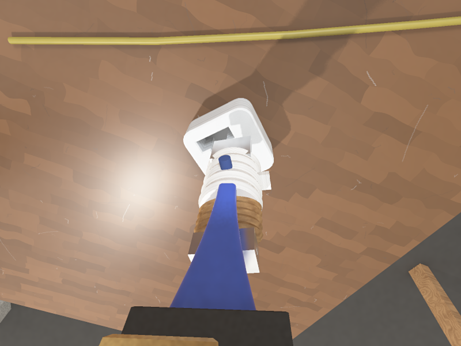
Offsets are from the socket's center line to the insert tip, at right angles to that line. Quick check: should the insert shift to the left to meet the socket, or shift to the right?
It should shift to the left.

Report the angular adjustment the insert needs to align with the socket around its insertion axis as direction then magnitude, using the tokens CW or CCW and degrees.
CCW 17

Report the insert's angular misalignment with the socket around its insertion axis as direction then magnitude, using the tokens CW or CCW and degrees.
CW 17

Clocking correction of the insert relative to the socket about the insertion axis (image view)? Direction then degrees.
CCW 17 deg

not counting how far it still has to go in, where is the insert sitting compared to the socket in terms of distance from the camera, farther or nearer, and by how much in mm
nearer, 5.5 mm

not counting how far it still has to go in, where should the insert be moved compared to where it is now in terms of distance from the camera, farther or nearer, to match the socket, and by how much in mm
farther, 5.5 mm

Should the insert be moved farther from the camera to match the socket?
Yes
